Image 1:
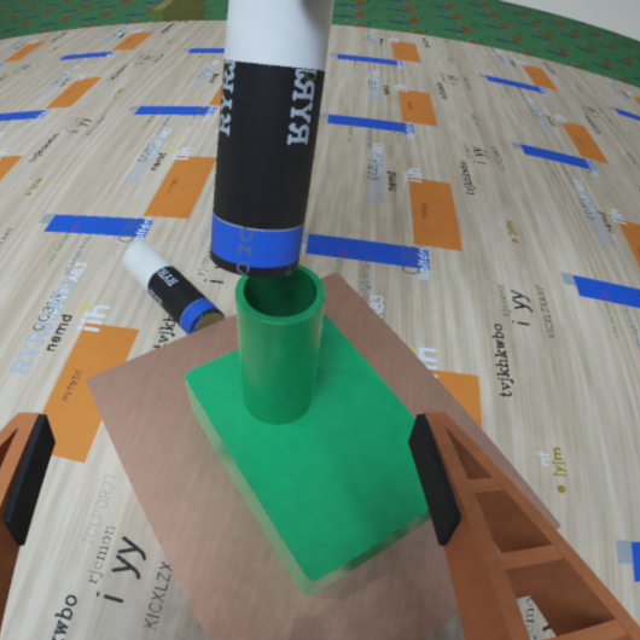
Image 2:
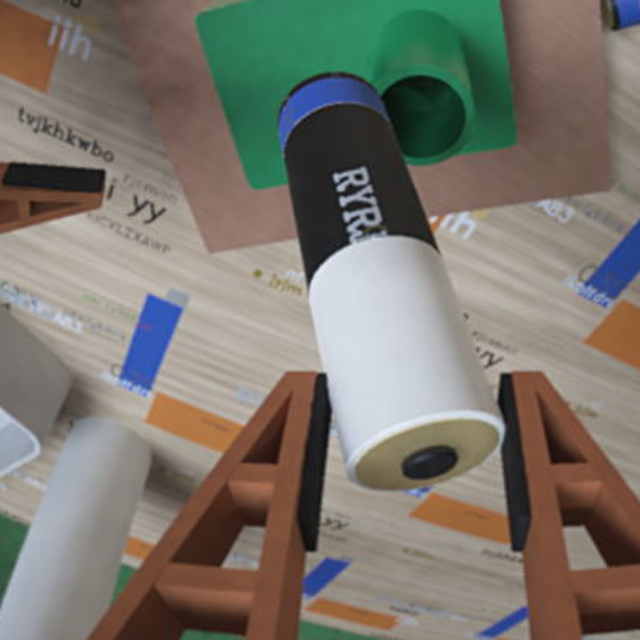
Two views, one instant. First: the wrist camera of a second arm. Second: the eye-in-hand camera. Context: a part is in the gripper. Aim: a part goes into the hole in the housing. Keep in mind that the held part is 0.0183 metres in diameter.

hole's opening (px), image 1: (280, 289)
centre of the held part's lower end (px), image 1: (254, 259)
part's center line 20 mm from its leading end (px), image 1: (264, 164)
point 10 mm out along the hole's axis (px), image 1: (280, 262)
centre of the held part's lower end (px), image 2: (330, 115)
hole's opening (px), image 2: (420, 117)
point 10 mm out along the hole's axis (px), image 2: (420, 136)
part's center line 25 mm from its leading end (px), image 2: (357, 211)
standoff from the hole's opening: 27.6 mm
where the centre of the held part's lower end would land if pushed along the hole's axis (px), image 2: (345, 65)
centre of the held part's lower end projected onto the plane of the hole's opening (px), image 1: (256, 344)

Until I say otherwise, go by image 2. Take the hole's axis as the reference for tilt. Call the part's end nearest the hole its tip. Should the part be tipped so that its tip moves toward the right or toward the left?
Its tip should move toward the right.

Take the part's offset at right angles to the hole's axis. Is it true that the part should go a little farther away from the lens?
Yes

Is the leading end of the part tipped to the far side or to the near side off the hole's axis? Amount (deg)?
11° to the near side

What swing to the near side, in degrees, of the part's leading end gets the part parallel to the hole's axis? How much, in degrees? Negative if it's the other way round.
-11

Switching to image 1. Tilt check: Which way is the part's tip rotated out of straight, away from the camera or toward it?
The tip is rotated 18° toward the camera.

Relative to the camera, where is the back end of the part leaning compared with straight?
Away from the camera
